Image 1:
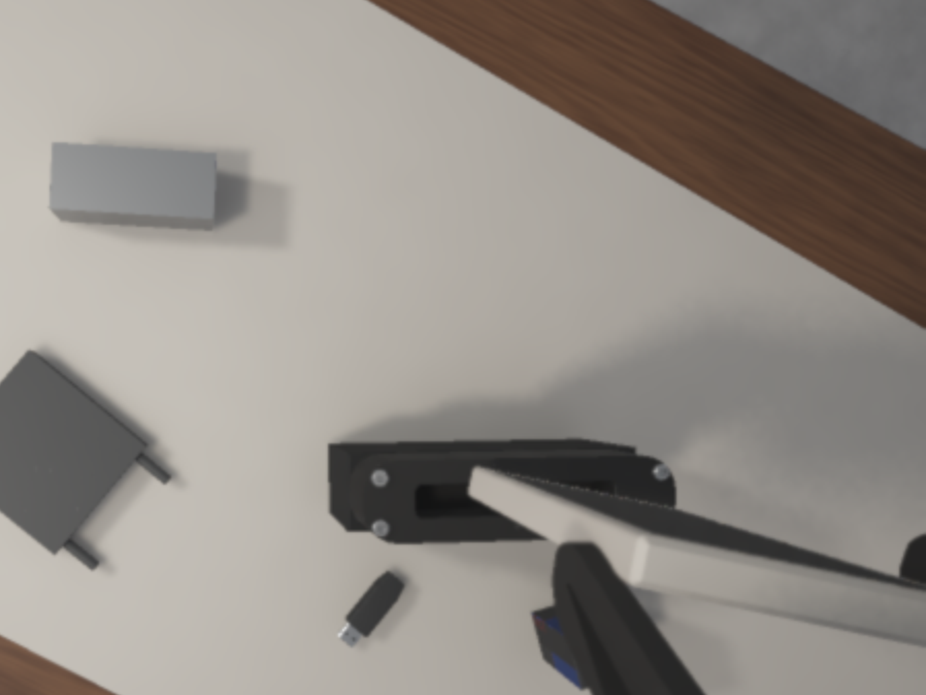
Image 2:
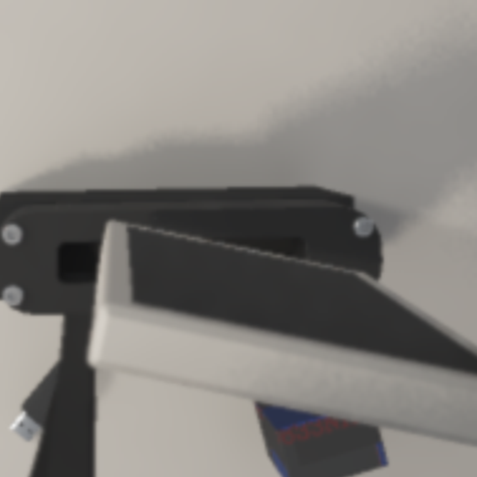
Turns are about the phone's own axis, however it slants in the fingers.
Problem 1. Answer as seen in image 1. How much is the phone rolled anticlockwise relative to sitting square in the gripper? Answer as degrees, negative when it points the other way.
-13
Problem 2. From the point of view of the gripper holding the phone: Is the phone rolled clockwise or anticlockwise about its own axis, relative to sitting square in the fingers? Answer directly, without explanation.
clockwise
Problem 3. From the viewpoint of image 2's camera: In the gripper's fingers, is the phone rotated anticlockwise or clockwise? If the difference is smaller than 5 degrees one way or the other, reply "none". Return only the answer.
clockwise
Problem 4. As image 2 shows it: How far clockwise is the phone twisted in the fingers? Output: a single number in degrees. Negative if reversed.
13
